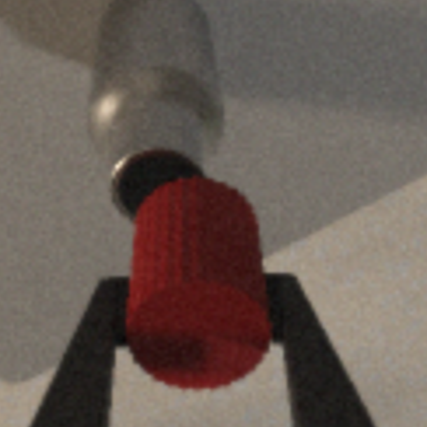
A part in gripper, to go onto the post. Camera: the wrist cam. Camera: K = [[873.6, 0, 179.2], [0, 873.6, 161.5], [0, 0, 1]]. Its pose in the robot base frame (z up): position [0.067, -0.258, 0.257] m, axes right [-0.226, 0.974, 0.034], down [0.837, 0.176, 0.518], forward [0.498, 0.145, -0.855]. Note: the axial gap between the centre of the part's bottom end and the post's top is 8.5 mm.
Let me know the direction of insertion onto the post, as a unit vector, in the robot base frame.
[0.00, 0.00, -1.00]

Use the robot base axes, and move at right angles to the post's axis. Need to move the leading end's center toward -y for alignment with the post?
yes

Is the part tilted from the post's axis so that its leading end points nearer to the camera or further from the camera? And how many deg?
0°

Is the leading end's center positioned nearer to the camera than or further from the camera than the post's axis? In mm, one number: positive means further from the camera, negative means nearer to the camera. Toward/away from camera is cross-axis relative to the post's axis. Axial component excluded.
4.4

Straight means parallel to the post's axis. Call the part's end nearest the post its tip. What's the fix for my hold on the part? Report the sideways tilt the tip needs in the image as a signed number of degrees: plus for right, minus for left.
-2°

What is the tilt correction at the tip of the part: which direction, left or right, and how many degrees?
Left, 2°

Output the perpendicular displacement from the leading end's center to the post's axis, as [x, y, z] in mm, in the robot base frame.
[-2.3, -8.3, 0.0]

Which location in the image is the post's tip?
[157, 189]

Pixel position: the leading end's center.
[196, 228]

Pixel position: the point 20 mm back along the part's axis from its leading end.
[197, 292]

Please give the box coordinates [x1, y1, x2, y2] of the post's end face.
[111, 149, 204, 227]

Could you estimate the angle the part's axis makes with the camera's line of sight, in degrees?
36°

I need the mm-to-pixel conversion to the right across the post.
4.8

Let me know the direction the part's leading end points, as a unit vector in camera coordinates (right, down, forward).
[0.00, -0.52, 0.86]

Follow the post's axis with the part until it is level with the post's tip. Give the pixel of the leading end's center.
[194, 205]

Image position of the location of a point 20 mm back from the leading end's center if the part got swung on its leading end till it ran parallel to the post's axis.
[201, 292]
